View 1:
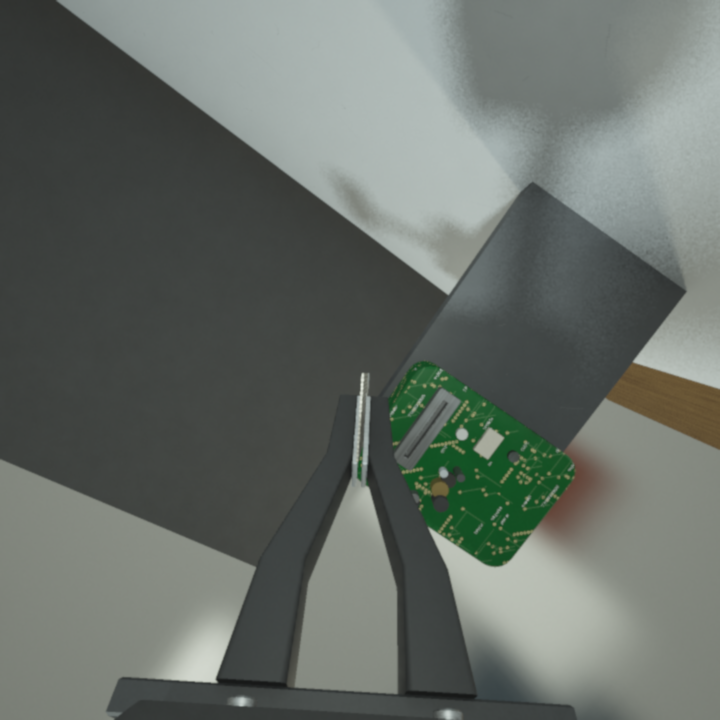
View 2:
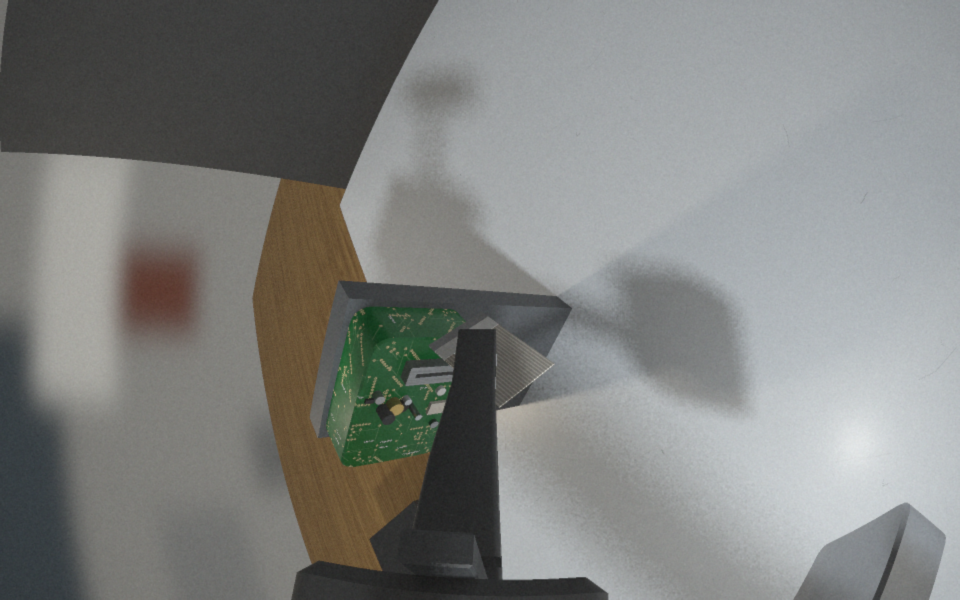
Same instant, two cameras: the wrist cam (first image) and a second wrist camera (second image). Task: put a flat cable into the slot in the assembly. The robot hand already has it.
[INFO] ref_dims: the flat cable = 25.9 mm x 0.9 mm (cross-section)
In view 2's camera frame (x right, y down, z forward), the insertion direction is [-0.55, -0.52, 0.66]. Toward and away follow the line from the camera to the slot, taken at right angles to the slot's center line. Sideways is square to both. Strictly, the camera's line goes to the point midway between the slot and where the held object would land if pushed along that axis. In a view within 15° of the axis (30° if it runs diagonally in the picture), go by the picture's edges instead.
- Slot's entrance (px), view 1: [425, 430]
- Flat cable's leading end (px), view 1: [366, 406]
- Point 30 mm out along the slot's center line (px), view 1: [436, 455]
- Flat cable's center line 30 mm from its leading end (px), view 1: [361, 414]
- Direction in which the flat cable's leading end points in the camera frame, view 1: [0.05, 0.02, 1.00]
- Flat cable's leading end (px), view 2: [456, 328]
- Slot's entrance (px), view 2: [443, 374]
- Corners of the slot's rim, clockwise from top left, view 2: [416, 374], [468, 370], [467, 373], [415, 378]
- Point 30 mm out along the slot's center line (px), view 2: [482, 423]
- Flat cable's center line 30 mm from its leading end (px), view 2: [509, 371]
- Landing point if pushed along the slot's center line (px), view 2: [453, 326]
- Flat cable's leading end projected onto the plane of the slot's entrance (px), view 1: [366, 405]
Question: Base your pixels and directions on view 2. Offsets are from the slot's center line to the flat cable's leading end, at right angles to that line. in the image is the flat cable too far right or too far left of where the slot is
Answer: too far right
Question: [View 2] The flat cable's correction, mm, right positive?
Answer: -15.7 mm
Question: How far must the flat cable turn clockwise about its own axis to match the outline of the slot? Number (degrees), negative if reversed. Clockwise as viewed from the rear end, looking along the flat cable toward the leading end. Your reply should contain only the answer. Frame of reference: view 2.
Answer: +31
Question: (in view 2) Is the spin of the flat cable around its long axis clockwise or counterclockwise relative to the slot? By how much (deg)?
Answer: Counterclockwise, 31°
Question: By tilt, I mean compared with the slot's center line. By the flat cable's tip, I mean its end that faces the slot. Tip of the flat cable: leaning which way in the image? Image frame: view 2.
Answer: Left
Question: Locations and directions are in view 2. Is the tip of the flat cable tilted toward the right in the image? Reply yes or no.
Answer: no
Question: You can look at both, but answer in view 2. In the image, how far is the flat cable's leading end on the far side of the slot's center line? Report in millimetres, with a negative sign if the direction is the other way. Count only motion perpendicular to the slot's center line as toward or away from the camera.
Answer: -19.8
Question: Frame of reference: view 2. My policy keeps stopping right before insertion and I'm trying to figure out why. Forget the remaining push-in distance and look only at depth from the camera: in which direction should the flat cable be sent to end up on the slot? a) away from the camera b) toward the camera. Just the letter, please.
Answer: a
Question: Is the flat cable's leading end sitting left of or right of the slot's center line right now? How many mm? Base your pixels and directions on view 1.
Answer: Left, 23.3 mm
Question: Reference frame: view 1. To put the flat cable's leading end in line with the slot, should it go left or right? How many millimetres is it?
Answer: Right, 23.3 mm
